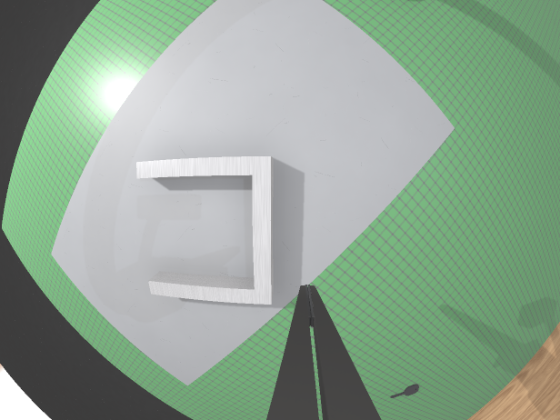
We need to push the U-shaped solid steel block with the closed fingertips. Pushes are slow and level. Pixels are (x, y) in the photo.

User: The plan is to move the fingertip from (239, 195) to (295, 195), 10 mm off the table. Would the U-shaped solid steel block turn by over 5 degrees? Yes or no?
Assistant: Yes
